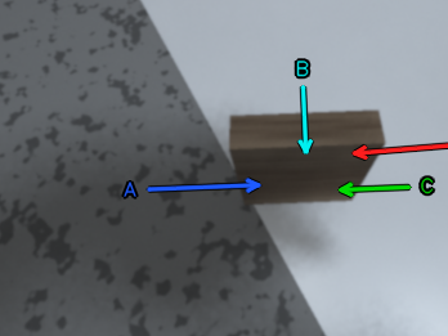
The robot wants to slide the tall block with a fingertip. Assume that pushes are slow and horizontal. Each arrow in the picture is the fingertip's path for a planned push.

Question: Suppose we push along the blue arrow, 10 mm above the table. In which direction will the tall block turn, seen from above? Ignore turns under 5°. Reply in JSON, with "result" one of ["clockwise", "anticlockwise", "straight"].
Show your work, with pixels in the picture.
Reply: The push goes from (149, 189) to (258, 185).
In the picture, it goes mostly right.
The center of mass is at (300, 165). Projected to the push's height, it's at (298, 183).
The push's line passes through the center of mass.
Pushing right, through the center of mass, slides it with almost no turn.
Answer: {"result": "straight"}
